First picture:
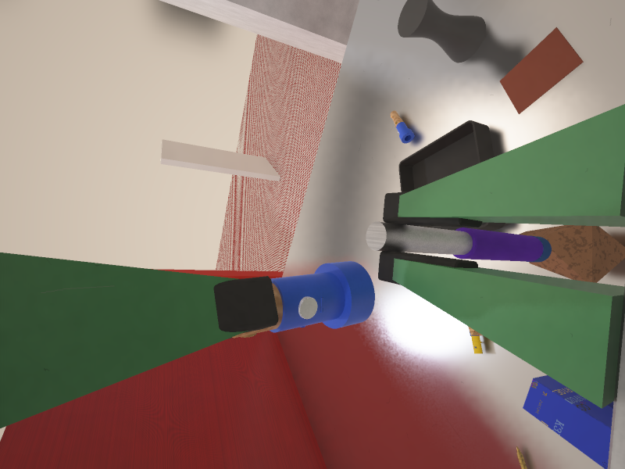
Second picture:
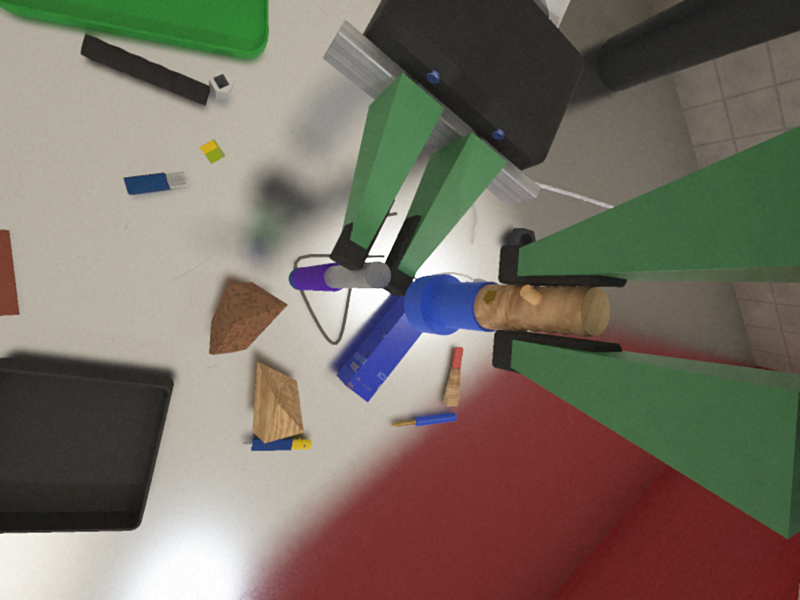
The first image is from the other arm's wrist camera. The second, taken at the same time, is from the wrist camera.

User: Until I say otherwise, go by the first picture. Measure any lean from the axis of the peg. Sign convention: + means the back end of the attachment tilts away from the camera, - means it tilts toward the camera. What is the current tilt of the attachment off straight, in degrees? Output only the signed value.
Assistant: -3
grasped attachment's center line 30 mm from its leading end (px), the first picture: (278, 304)
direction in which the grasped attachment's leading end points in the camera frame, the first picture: [0.81, -0.02, 0.58]
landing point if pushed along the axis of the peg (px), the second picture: (418, 303)
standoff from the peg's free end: 7.1 mm
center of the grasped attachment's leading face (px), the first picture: (352, 291)

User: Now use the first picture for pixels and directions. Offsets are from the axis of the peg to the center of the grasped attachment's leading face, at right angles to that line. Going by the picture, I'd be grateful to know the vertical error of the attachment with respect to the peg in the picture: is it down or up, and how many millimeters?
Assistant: Down, 19.8 mm

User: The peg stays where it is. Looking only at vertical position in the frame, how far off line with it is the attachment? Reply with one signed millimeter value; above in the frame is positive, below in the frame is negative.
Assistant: -19.8 mm

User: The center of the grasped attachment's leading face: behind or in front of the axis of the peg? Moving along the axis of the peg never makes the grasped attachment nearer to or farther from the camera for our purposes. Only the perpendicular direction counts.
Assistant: behind
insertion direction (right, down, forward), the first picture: [0.84, 0.06, 0.54]
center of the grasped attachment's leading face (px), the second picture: (428, 304)
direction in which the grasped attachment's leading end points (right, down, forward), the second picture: [-0.53, -0.02, 0.85]
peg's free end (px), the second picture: (377, 275)
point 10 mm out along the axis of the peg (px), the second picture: (389, 274)
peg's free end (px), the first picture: (375, 236)
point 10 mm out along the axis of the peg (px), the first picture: (354, 234)
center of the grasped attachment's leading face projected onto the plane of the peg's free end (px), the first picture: (368, 291)
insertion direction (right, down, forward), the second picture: [-0.45, -0.03, 0.89]

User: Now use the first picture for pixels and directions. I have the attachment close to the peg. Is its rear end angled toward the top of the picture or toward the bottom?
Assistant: Bottom

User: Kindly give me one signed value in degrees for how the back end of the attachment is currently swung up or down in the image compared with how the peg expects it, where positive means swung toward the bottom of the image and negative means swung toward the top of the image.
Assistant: +5°
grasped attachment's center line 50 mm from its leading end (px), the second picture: (537, 308)

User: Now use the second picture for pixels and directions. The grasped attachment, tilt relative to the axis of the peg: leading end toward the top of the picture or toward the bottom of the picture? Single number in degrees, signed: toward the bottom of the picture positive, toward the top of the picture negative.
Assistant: 1

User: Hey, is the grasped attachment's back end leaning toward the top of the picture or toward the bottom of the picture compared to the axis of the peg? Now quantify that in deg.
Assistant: up, 1 degree
